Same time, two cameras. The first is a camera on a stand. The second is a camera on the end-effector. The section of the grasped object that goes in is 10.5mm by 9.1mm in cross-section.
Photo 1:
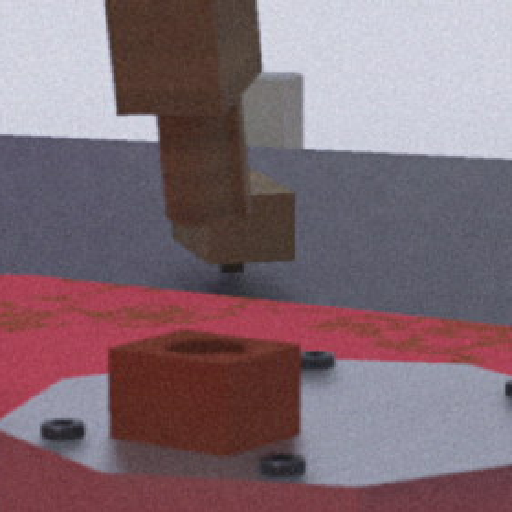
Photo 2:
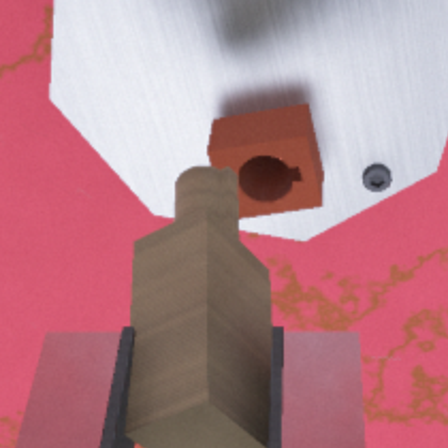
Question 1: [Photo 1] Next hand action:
Swing the grasped object's rear end 5° right and 11° farther from the camera, pivoting on its tip. Roll it 20° clockwise, as seen from its rear end. Move the grasped object 12.2 mm closer to the camera. Then slide it straight in.
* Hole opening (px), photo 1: (204, 346)
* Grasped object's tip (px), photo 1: (202, 214)
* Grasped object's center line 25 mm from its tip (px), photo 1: (183, 18)
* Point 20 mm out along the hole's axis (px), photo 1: (202, 180)
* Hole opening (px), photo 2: (265, 179)
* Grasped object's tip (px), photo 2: (202, 184)
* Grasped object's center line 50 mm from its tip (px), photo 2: (203, 443)
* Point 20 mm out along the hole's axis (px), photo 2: (258, 247)
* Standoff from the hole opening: 14.2 mm
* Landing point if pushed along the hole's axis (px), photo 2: (211, 139)
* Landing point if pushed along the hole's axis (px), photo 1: (203, 327)
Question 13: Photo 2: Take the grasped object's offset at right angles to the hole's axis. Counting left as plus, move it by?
-10.3 mm
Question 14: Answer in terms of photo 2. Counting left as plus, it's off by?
10.3 mm
